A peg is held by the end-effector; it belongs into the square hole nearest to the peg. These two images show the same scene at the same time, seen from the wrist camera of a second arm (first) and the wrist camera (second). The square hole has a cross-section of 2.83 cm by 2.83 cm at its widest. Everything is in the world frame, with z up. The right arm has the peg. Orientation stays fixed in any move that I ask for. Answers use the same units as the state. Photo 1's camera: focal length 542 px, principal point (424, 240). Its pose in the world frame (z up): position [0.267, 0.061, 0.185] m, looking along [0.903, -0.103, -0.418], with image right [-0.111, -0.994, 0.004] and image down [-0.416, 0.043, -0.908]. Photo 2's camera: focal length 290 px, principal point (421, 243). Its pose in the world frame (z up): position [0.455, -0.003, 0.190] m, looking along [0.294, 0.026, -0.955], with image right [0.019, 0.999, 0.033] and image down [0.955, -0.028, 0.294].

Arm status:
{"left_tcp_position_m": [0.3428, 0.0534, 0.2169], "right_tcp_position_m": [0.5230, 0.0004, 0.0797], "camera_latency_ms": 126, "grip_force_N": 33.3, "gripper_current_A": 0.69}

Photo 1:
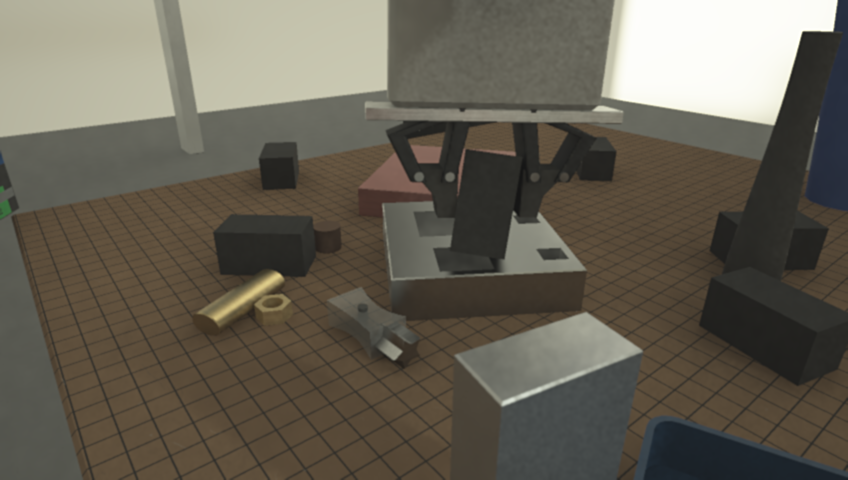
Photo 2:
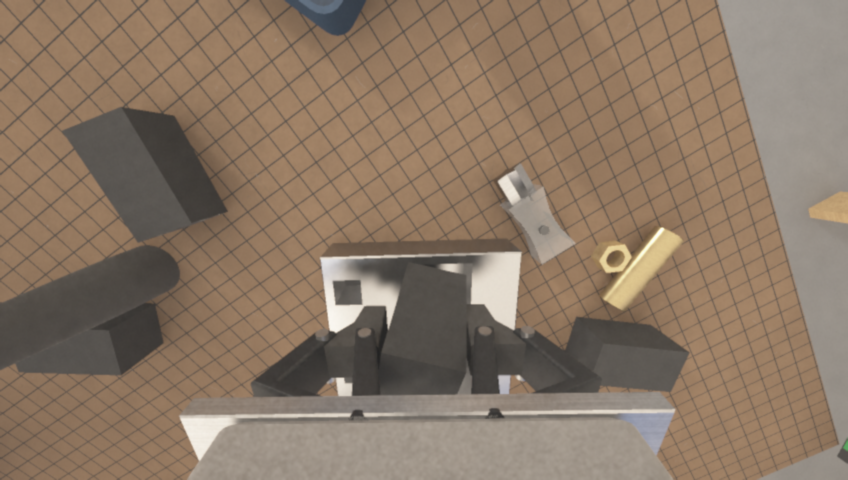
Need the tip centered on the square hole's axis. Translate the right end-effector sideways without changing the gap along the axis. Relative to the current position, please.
[0.0024, 0.0069, 0.0000]
